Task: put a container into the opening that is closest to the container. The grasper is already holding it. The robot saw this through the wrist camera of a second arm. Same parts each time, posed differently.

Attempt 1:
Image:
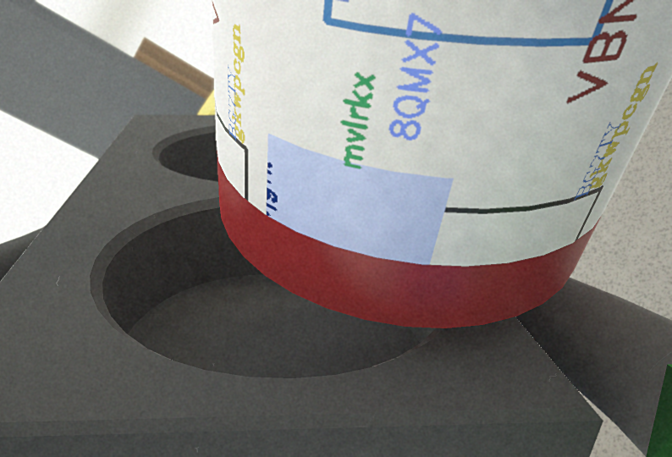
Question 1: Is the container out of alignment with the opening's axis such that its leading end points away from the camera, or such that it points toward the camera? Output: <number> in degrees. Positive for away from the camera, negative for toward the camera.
12

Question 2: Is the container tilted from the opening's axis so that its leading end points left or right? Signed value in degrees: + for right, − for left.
-2

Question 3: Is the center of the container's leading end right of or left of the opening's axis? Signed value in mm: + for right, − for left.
21
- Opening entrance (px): [275, 257]
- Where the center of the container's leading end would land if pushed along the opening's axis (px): [382, 260]

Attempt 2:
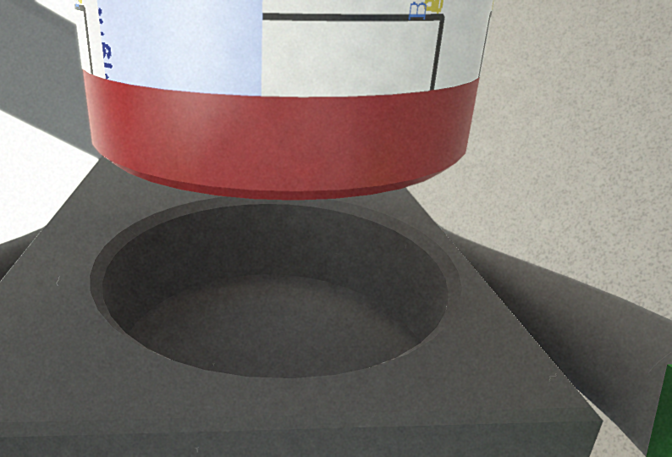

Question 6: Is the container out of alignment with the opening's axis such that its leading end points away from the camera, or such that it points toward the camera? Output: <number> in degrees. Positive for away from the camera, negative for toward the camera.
0

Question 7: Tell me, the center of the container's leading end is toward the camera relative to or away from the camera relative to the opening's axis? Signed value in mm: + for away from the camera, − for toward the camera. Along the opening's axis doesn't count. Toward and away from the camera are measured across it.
0

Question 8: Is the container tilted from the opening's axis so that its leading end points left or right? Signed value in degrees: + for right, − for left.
0

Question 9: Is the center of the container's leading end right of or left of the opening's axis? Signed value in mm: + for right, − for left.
0
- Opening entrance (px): [275, 257]
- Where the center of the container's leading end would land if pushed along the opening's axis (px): [275, 257]

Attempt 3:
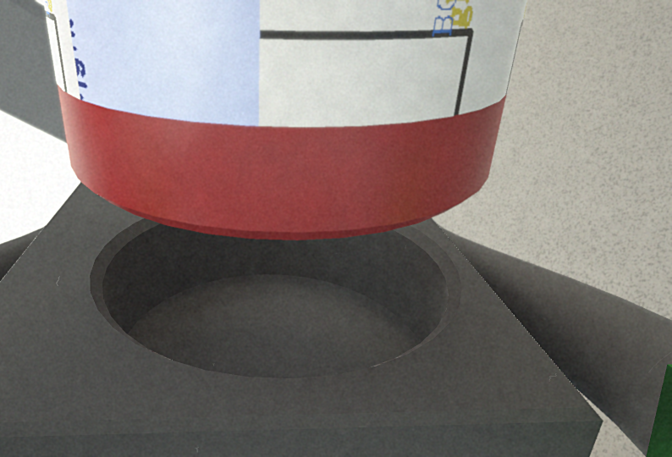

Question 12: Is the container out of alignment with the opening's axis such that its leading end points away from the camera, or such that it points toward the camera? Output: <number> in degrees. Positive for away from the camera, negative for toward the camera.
2

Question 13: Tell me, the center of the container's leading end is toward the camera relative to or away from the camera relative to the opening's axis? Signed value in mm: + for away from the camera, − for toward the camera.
-10

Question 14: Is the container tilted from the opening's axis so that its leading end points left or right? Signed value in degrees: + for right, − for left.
0
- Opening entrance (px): [275, 257]
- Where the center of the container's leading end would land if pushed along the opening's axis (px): [274, 282]

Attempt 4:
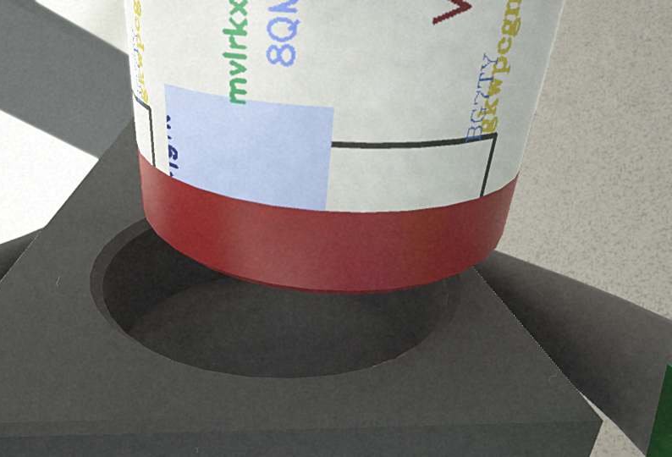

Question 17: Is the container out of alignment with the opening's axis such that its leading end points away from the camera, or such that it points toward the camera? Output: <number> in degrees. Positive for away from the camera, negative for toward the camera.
2

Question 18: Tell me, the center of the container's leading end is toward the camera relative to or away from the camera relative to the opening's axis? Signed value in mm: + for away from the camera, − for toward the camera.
-1

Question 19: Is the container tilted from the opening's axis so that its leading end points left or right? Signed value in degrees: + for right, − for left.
-1

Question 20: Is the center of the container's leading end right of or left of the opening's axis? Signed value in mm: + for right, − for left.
8
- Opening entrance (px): [275, 257]
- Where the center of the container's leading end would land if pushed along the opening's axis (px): [314, 261]

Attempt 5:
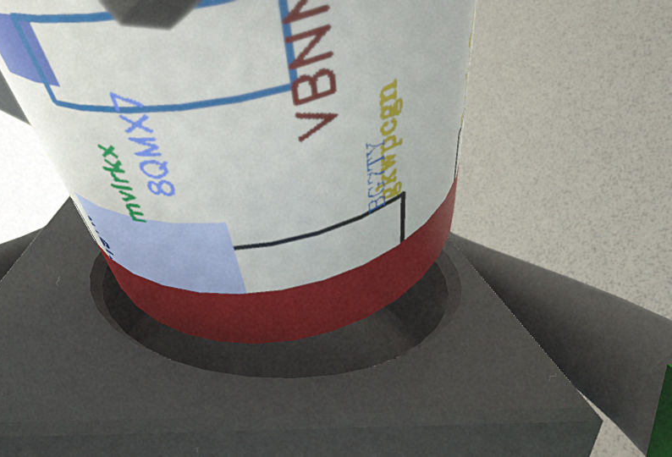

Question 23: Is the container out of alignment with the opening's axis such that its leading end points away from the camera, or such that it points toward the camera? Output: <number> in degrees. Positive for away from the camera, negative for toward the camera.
19

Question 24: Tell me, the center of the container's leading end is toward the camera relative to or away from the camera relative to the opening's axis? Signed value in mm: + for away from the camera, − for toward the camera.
0

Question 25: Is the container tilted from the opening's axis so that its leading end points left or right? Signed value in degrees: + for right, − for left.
10

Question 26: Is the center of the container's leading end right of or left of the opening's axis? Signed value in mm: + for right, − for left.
0
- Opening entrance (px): [275, 257]
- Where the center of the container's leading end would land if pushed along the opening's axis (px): [274, 257]

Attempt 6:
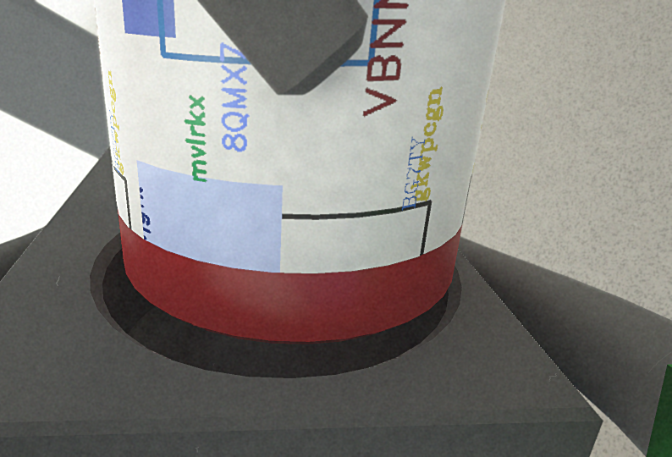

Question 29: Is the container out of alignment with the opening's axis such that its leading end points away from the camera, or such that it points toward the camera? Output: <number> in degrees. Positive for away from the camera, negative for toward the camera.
0

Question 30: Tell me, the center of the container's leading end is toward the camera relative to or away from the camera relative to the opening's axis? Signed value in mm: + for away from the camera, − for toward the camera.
2

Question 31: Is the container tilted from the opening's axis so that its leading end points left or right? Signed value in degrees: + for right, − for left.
0

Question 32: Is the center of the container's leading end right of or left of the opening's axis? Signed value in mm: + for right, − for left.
2
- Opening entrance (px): [275, 257]
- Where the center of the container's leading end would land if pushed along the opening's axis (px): [286, 253]

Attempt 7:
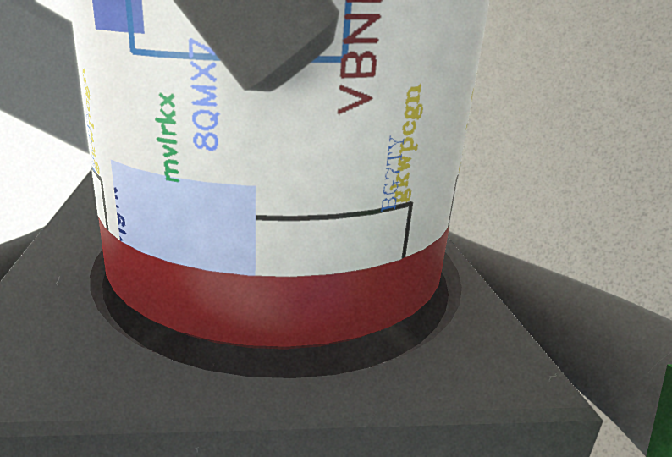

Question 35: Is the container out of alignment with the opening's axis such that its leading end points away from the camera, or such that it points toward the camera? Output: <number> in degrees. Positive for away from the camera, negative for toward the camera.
0

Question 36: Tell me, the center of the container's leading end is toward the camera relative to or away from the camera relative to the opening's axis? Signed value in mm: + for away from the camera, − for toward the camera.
0

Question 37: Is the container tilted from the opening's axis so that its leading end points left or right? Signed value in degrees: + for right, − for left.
0

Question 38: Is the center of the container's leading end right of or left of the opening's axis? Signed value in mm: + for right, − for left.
-1
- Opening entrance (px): [275, 257]
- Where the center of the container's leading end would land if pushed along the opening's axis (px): [272, 257]
